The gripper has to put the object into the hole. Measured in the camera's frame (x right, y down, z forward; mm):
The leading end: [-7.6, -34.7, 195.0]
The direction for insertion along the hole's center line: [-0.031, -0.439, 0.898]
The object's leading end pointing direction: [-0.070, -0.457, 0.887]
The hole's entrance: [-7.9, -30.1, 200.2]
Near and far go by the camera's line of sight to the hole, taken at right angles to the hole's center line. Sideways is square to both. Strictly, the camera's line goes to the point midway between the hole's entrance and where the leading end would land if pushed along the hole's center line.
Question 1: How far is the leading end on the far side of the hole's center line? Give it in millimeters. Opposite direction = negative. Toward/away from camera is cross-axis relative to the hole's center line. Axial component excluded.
-6.4
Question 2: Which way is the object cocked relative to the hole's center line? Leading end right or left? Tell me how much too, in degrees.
left, 2 degrees
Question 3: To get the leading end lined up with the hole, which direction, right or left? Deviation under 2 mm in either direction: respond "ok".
ok
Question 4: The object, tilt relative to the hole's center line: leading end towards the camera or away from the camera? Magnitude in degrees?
towards, 1 degree
